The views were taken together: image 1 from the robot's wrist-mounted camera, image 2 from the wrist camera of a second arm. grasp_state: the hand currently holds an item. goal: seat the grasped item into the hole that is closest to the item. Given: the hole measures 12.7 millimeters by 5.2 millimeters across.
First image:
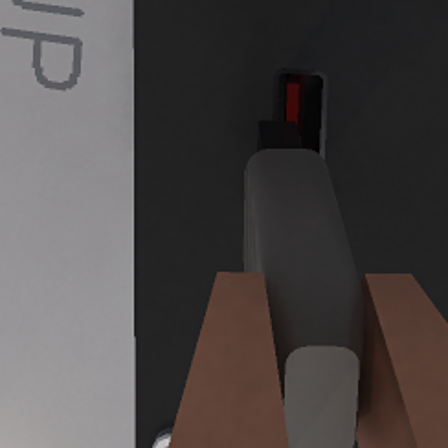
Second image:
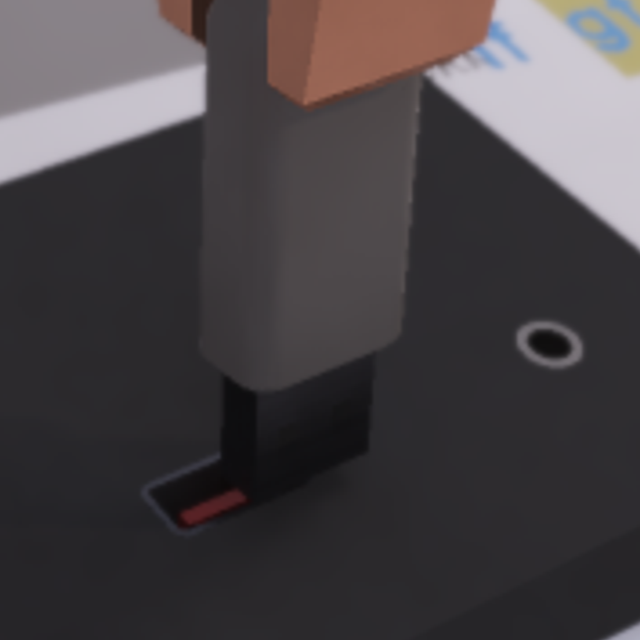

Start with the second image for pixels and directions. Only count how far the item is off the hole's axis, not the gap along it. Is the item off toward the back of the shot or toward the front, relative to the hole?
Toward the back
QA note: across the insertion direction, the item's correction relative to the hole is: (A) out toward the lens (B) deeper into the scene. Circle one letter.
A
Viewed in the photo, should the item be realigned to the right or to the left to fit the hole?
Left
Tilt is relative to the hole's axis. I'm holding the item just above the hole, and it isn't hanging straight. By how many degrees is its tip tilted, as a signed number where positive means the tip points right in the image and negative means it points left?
7°
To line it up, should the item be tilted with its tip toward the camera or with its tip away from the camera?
Tilt it 7° with its tip away from the camera.
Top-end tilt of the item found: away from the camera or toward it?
The top end is tilted 7° away from the camera.
